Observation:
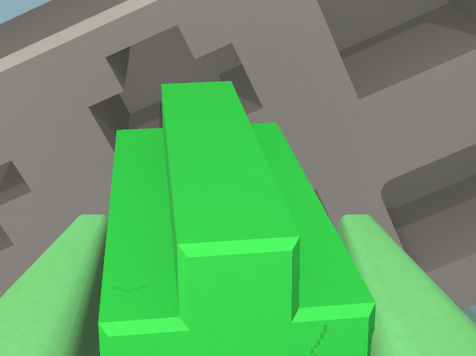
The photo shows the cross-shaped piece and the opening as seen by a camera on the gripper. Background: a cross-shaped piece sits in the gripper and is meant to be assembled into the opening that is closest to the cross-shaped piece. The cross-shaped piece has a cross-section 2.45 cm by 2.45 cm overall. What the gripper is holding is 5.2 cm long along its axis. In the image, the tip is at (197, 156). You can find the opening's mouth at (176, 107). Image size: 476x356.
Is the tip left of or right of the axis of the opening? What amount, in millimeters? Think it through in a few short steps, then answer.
Tip at (197, 156), opening at (176, 107)
Gap along the axis ≈ 16.5 mm
Pushed straight in, it lands at (194, 112)
Its miss has a component of 17.7 px right
Scale that way ≈ 5.68 px/mm
Offset = 17.7 / 5.68 = 3.1 mm
Answer: Right, 3.1 mm
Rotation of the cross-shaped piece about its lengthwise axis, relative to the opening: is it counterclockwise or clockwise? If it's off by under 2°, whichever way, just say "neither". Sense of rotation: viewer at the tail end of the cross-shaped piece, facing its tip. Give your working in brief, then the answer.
Across its tip, its midline runs from (124, 160) to (269, 152)
Matched to the opening, that would run from (131, 188) to (263, 125)
So it's rolled about 24° clockwise
Answer: Clockwise
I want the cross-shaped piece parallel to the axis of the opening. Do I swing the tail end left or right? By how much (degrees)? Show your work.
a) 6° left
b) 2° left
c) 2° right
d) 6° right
Tip at (197, 156)
30 mm back along its center line: (216, 250)
If it were straight, that would be at (206, 277)
The difference has a component of 10.9 px right
At about 8.5 px/mm, that's 10.9 / 8.5 = 1.3 mm
Its tail end leans asin(1.3 / 30) = 2° that way, so its tip points left
Answer: b
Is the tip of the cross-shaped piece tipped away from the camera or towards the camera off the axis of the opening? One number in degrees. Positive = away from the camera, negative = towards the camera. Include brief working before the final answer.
Tip at (197, 156)
30 mm back along its center line: (216, 250)
If it were straight, that would be at (206, 277)
The difference has a component of 25.4 px towards the camera
At about 7.09 px/mm, that's 25.4 / 7.09 = 3.6 mm
Its tail end leans asin(3.6 / 30) = 7° that way, so its tip points away from the camera
Answer: 7
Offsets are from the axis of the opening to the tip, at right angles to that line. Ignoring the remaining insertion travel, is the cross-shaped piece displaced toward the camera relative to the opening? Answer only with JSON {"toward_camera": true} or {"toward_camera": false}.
{"toward_camera": false}
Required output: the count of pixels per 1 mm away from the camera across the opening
5.2
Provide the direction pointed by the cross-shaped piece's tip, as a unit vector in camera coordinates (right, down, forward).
[-0.11, -0.24, 0.96]
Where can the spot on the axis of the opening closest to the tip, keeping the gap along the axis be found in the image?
(177, 151)
